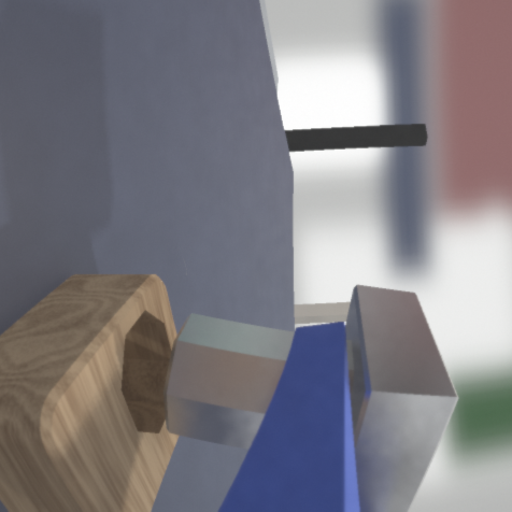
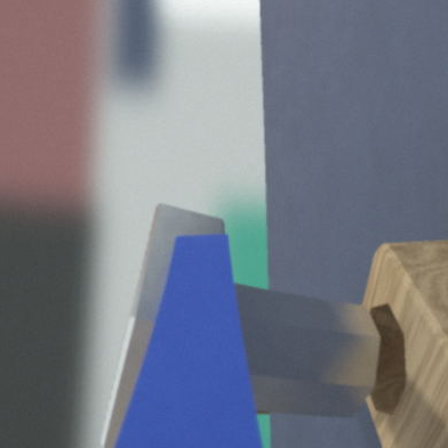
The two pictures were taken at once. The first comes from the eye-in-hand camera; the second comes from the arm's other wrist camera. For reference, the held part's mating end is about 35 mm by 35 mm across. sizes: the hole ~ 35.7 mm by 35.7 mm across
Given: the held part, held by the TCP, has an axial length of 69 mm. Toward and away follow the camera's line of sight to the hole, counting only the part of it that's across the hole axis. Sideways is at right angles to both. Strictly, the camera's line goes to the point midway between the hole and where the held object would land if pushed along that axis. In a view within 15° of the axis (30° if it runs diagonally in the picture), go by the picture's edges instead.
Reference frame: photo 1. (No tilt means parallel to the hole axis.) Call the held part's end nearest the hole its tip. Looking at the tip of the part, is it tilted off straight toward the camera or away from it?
Toward
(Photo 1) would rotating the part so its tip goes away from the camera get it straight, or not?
yes
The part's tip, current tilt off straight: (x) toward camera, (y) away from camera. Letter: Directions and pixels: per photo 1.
x
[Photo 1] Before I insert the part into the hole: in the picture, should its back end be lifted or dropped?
Lifted
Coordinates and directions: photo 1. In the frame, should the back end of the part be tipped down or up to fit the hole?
up
